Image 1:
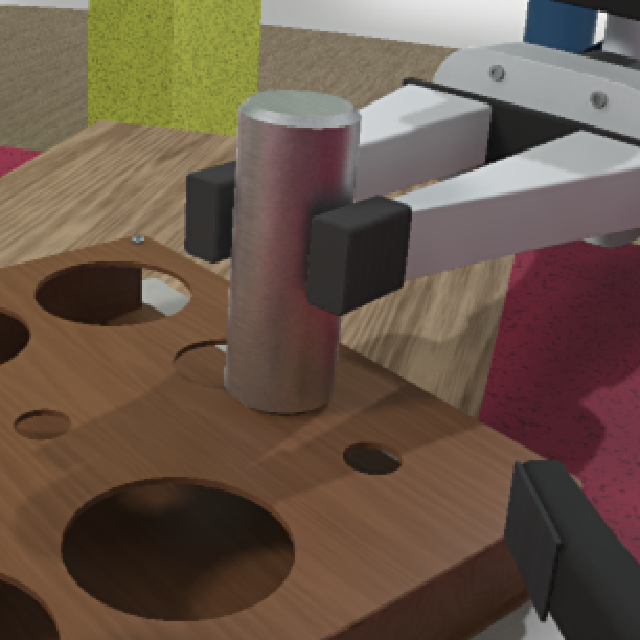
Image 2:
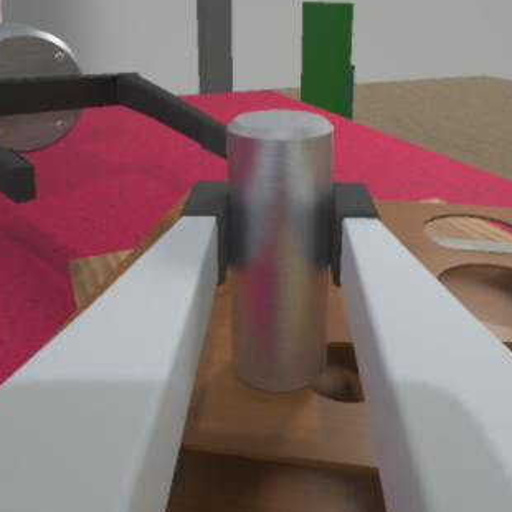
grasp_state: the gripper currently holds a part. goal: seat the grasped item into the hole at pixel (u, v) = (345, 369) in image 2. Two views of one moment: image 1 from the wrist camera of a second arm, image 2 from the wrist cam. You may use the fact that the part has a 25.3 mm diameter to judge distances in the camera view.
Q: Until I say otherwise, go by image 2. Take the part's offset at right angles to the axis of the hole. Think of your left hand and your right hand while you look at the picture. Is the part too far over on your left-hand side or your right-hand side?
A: It's too far over on the left-hand side.

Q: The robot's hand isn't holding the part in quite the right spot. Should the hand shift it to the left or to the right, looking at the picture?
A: It should shift it to the right.
